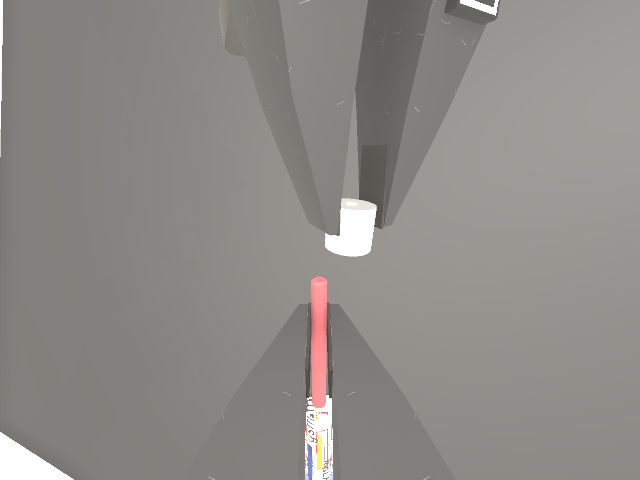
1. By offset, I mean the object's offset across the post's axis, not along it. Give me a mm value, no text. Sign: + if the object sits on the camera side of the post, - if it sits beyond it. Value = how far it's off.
-4.2
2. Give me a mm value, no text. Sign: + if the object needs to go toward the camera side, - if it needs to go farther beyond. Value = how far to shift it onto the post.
4.2
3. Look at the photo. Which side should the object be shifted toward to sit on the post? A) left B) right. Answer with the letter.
A
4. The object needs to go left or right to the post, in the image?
Left
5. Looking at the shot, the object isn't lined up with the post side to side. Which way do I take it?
Left
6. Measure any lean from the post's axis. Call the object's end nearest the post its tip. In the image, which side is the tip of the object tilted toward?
Left
